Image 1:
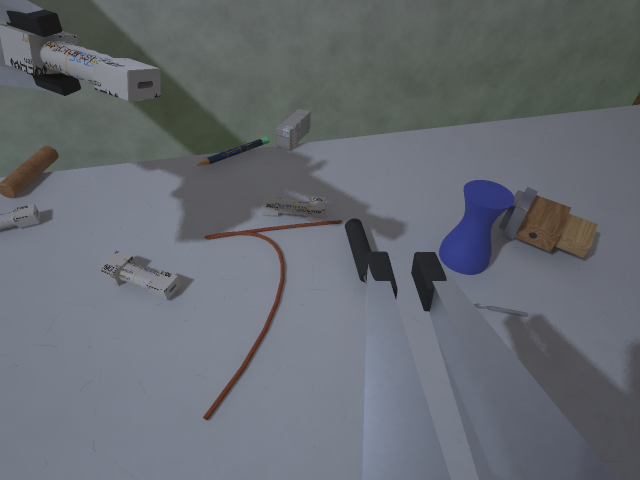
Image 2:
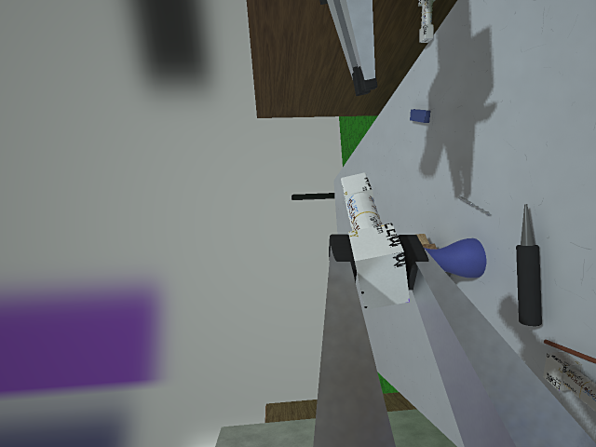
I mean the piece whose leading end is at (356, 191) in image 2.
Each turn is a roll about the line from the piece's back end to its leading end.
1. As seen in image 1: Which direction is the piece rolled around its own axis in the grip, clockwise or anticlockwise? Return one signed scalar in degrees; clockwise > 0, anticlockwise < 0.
+14.5

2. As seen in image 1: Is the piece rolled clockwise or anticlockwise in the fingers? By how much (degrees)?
Clockwise, 14.5°

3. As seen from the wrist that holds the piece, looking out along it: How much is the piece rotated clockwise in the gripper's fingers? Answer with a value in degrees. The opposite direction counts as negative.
-14.5

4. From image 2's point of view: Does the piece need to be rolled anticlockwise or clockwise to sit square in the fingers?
Clockwise
